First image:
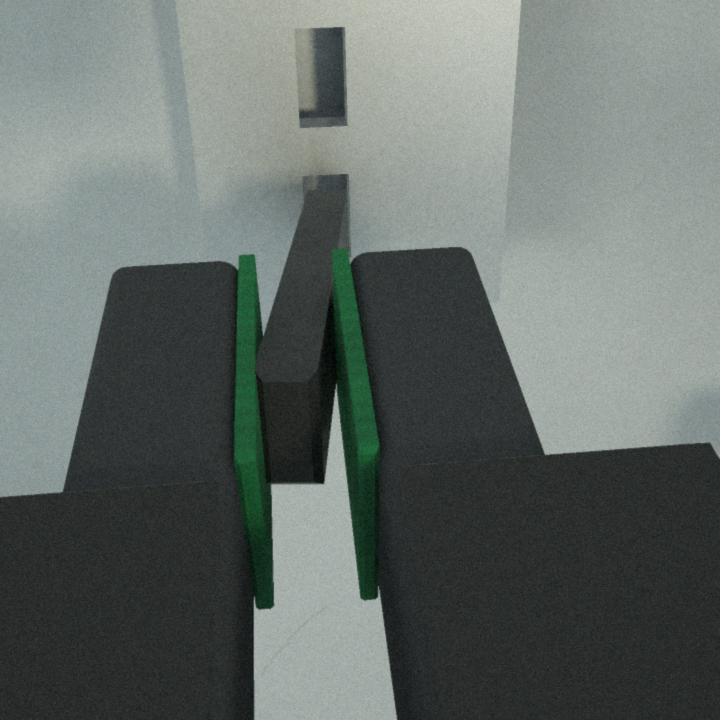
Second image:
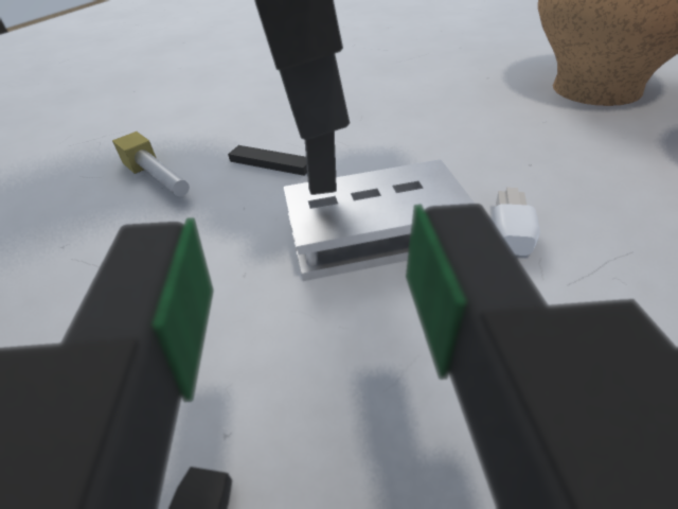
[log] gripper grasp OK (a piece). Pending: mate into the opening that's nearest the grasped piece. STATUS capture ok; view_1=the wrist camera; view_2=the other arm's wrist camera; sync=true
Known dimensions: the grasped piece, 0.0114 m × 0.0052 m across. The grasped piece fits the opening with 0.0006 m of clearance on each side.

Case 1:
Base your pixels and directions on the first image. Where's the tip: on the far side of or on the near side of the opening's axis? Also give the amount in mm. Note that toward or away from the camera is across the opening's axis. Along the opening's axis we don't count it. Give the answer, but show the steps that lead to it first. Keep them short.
The first image: tip at (329, 228), opening at (327, 217)
The second image: tip at (322, 192), opening at (322, 202)
Let g be the gap along the axis, d the offset away from the first image's camera, and s the offset to the right in the first image
s ≈ 0.1 mm
In the first image it looks 1.5 mm out along the axis: 0.37 g + 0.93 d = 1.5
In the second image it looks 4.2 mm out along the axis: 0.82 g - 0.13 d - 0.56 s = 4.2
Solving: g = 5.1 mm, d = -0.4 mm
Answer: Near side, 0.4 mm
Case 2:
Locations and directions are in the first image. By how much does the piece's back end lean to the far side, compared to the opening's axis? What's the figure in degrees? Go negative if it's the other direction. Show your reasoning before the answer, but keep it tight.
Tip at (329, 228)
50 mm back along its center line: (291, 419)
If it were straight, that would be at (366, 445)
The difference has a component of 35.5 px to the near side
At about 9.47 px/mm, that's 35.5 / 9.47 = 3.7 mm
Its back end leans asin(3.7 / 50) = 4° that way, so its tip points to the far side
Answer: -4
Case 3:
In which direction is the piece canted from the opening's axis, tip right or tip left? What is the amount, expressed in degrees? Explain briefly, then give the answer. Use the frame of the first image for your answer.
Tip at (329, 228)
50 mm back along its center line: (291, 419)
If it were straight, that would be at (366, 445)
The difference has a component of 68.3 px left
At about 11.62 px/mm, that's 68.3 / 11.62 = 5.9 mm
Its back end leans asin(5.9 / 50) = 7° that way, so its tip points right
Answer: Right, 7°
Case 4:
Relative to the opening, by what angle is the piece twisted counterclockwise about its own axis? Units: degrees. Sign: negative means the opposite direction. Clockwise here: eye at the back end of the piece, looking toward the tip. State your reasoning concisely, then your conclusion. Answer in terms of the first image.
Across its tip, its midline runs from (316, 228) to (342, 228)
Matched to the opening, that would run from (316, 228) to (342, 228)
So it's rolled about 0°
Answer: 0
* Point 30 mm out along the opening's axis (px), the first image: (344, 315)
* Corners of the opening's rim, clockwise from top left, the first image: (302, 176), (349, 173), (351, 257), (307, 260)
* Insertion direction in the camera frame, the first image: [-0.09, -0.51, 0.86]
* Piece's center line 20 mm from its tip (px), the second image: (319, 146)
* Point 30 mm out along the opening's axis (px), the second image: (315, 138)
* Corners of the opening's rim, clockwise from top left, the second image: (307, 200), (335, 195), (338, 203), (309, 209)
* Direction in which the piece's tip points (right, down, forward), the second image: [0.03, 0.81, 0.58]
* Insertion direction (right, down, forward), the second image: [0.07, 0.72, 0.69]
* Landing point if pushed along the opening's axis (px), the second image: (323, 202)
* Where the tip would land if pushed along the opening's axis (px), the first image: (327, 215)
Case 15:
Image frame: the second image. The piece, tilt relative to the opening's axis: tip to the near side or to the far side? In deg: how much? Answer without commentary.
Near side, 8°
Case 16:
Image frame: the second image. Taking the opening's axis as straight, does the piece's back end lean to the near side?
No
